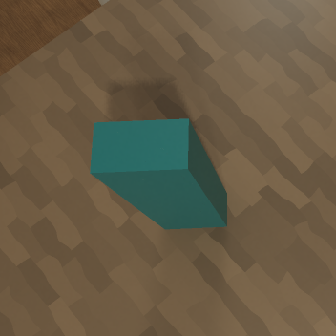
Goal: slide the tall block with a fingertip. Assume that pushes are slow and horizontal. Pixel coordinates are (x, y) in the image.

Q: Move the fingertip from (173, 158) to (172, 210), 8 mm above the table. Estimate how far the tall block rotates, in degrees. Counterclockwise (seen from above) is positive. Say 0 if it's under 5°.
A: 44

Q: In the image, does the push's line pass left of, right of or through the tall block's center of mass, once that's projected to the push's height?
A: Left of it

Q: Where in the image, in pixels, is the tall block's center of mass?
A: (174, 185)

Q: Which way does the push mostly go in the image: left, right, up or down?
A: down
